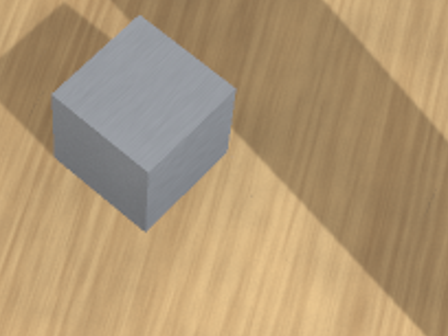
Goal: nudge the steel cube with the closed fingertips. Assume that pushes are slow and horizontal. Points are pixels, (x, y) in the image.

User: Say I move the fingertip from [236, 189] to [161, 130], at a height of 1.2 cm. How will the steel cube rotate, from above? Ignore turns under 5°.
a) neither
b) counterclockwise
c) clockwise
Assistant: b
